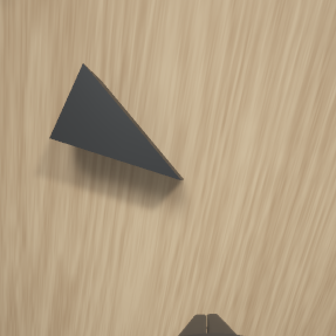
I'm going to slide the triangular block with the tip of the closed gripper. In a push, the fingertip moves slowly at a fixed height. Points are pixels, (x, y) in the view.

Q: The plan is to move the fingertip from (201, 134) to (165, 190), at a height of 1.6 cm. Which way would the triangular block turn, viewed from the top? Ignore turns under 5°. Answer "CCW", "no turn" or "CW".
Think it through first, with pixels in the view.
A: In the view, it goes mostly down.
The center of mass is at (113, 133).
The push's line passes right of the center of mass.
Pushing down, right of the center of mass, turns it clockwise.
Answer: CW
